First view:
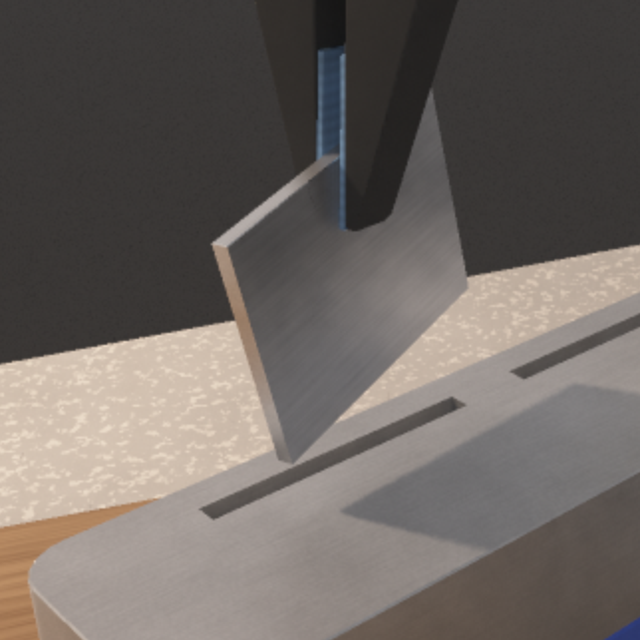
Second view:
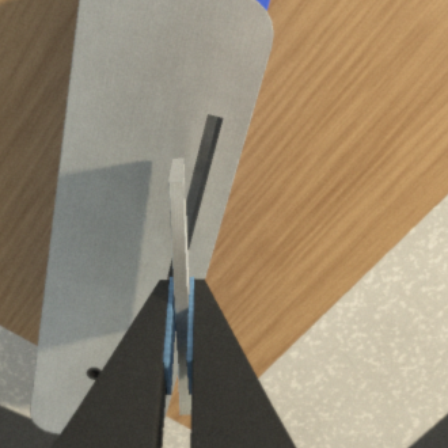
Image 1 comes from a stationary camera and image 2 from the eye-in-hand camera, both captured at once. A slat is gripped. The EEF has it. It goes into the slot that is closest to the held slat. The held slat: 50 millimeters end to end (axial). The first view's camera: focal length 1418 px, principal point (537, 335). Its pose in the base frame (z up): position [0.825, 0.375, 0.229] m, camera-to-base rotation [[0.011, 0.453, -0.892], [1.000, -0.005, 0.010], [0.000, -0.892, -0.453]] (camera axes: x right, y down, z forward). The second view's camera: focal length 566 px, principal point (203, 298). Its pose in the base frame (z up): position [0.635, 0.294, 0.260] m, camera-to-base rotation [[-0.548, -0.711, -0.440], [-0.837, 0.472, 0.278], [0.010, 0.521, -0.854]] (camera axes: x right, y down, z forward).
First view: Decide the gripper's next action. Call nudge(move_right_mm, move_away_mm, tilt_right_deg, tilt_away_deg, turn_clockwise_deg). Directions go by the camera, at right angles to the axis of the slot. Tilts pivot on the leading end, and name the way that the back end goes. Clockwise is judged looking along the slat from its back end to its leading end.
nudge(-9.1, -5.6, 8, 8, 15)

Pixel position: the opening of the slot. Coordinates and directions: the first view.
(341, 453)

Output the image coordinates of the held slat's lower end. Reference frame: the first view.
(380, 368)

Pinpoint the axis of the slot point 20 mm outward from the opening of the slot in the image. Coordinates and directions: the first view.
(335, 369)

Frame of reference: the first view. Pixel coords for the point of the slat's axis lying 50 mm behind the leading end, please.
(329, 157)

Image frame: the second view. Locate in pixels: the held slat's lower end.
(182, 254)

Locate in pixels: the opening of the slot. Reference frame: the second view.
(192, 207)

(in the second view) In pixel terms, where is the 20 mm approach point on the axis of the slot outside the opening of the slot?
(191, 231)

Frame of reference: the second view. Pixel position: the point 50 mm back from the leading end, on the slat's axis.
(181, 306)

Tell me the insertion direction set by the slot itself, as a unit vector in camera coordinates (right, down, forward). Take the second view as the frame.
[-0.01, -0.52, 0.85]

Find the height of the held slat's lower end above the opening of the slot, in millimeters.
16 mm

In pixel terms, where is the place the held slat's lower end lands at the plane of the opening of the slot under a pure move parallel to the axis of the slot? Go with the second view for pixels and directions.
(183, 233)

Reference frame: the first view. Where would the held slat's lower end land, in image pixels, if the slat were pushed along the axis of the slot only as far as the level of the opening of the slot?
(383, 436)

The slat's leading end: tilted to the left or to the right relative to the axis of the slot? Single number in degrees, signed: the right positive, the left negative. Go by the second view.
-1
